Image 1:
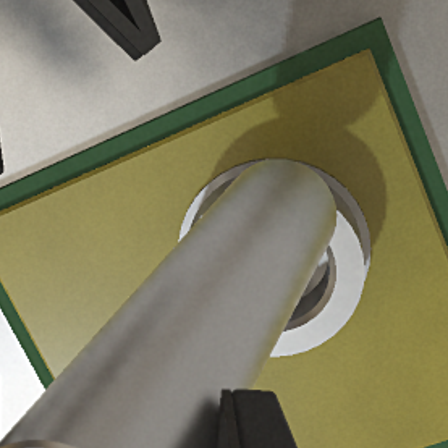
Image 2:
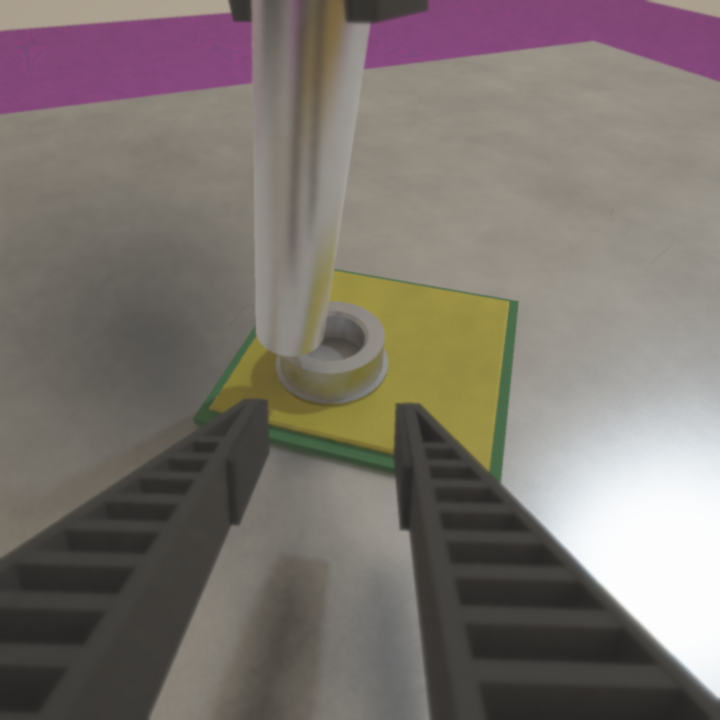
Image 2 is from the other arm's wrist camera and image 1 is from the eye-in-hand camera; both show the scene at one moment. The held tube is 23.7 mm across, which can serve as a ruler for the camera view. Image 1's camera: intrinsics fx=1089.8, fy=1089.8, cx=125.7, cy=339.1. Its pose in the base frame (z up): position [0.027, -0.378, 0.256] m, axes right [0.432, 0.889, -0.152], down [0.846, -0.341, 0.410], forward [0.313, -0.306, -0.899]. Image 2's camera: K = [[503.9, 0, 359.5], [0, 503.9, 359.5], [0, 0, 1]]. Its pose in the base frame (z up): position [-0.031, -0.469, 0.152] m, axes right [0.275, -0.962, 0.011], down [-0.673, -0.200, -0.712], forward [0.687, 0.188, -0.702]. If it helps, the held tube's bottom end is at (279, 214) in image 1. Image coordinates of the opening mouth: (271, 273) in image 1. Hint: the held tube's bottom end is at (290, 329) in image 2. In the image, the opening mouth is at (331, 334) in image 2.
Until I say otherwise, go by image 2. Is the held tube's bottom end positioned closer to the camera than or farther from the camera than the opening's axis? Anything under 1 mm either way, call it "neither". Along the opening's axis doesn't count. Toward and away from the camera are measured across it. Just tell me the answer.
closer
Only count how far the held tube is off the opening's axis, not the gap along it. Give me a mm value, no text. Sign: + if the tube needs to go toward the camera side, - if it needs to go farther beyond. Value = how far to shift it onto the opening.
-11
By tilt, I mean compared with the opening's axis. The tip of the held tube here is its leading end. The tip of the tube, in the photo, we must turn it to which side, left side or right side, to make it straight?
right
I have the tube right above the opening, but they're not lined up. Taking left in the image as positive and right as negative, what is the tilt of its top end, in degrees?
-7°
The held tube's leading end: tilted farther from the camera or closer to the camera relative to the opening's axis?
farther
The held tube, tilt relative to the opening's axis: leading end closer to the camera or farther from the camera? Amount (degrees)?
8° farther
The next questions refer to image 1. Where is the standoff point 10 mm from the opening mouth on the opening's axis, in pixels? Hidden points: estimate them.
(269, 290)
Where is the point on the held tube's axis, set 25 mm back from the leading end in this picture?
(251, 254)
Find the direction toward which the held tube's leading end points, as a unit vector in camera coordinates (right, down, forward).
[0.33, -0.40, 0.86]
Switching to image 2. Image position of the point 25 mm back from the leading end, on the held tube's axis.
(294, 276)
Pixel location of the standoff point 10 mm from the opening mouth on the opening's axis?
(330, 314)
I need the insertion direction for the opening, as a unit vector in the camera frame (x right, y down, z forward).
[-0.01, 0.71, 0.70]
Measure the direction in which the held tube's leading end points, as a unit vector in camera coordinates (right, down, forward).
[-0.15, 0.62, 0.77]
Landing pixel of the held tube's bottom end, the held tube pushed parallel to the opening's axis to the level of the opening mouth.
(293, 357)
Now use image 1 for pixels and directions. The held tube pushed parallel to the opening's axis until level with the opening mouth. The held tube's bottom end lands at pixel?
(281, 195)
